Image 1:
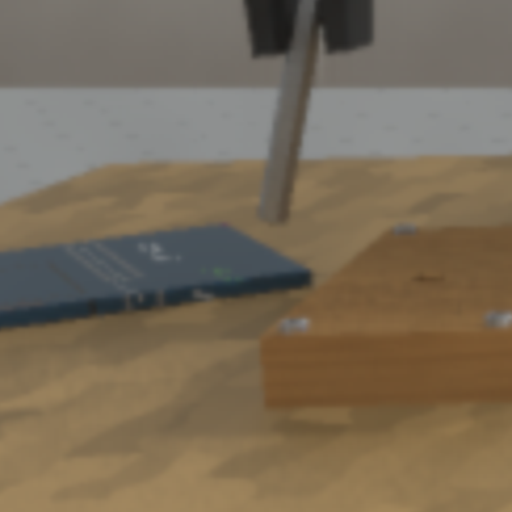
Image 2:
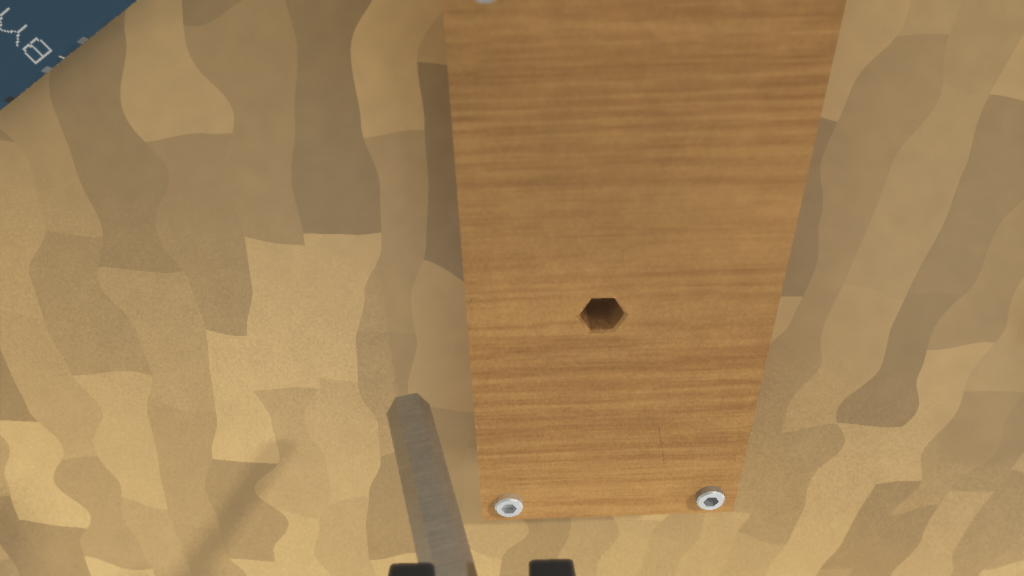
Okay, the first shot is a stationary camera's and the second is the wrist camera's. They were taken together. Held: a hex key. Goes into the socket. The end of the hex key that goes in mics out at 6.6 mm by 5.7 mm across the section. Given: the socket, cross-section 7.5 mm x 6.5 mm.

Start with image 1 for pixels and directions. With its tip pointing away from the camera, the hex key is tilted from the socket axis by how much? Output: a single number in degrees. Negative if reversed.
3
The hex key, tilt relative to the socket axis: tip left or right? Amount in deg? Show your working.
Tip at (272, 221)
30 mm back along its center line: (296, 81)
If it were straight, that would be at (260, 78)
The difference has a component of 36.3 px right
At about 4.89 px/mm, that's 36.3 / 4.89 = 7.4 mm
Its tail end leans asin(7.4 / 30) = 14° that way, so its tip points left
Final answer: Left, 14°
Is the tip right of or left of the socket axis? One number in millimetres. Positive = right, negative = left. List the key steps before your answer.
Tip at (272, 221), socket at (428, 277)
Gap along the axis ≈ 14.1 mm
Pushed straight in, it lands at (277, 287)
Its miss has a component of 151.7 px left
Scale that way ≈ 4.81 px/mm
Offset = 151.7 / 4.81 = 31.5 mm
Final answer: -31.5
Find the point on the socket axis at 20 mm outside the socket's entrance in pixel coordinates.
(421, 183)
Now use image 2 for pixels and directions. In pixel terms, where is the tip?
(407, 407)
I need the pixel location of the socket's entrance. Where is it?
(602, 315)
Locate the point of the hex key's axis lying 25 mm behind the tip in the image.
(440, 540)
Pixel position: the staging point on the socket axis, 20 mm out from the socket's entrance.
(619, 401)
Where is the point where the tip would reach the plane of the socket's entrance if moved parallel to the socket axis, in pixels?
(415, 347)
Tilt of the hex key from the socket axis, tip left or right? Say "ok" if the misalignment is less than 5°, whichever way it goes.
Left
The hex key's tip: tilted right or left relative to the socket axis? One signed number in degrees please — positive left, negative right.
15
